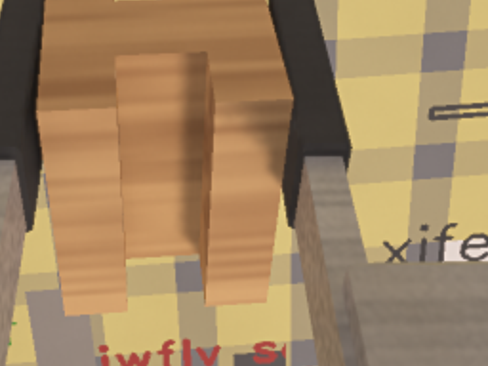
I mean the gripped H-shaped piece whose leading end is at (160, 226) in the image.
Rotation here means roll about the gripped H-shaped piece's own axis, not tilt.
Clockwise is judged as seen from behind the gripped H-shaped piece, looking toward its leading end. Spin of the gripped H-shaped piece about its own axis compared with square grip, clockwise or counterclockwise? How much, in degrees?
counterclockwise, 3 degrees
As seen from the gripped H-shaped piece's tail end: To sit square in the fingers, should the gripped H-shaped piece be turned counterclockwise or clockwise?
clockwise
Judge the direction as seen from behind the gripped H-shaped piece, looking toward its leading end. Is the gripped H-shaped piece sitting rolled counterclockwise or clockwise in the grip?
counterclockwise
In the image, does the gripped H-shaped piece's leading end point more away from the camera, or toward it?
away
